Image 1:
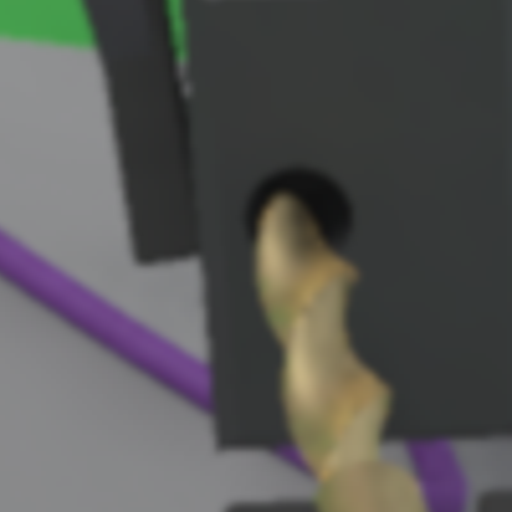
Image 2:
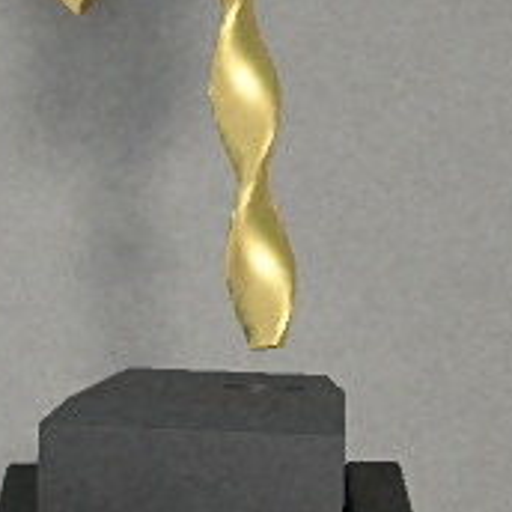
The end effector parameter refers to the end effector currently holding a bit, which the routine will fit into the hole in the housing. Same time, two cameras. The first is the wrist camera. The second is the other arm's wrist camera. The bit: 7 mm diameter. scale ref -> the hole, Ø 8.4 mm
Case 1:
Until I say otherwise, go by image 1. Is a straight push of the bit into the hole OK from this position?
Not yet. Tilt the bit's tail end 8 degrees left and 5 degrees toward the camera, pivoting on its leading end. Then push it straight in.
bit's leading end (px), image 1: (295, 235)
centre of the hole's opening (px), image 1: (298, 218)
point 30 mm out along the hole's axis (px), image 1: (292, 380)
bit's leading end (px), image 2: (267, 347)
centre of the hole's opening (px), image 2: (264, 387)
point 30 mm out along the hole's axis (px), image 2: (274, 79)
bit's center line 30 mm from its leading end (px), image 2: (241, 45)
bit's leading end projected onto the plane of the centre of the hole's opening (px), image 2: (266, 387)
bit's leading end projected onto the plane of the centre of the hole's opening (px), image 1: (296, 216)
